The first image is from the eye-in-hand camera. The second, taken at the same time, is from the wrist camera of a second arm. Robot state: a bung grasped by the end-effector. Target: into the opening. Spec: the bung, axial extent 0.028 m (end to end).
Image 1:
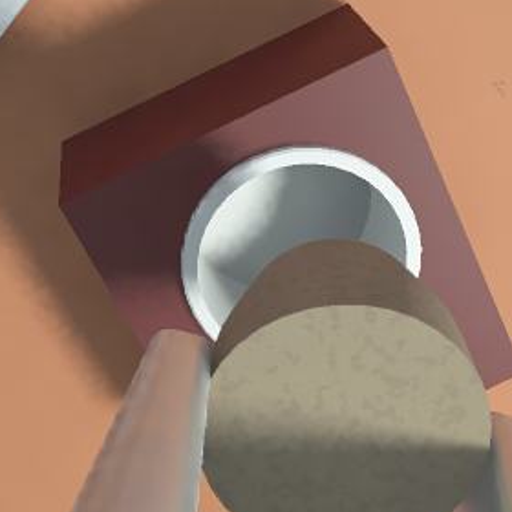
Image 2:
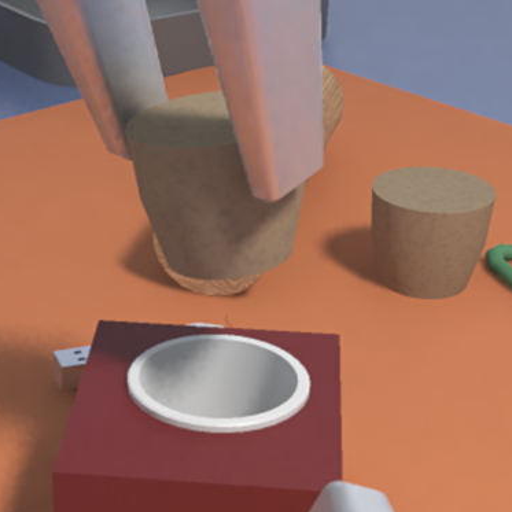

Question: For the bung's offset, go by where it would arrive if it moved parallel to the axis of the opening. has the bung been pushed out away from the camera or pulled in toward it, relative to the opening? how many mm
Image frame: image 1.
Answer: pulled in toward the camera, 2.5 mm
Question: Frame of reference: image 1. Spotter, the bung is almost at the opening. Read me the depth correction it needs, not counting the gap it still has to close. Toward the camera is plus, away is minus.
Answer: -2.5 mm
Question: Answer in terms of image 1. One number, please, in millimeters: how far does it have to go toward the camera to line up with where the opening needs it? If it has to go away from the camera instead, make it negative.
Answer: -2.5 mm
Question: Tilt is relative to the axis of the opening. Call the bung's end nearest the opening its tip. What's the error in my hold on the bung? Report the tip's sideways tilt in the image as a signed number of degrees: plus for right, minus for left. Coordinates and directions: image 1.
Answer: 8.0°
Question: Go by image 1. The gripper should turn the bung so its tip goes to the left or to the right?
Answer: So the tip goes to the left.
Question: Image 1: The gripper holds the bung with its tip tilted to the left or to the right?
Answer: The tip is tilted to the right.
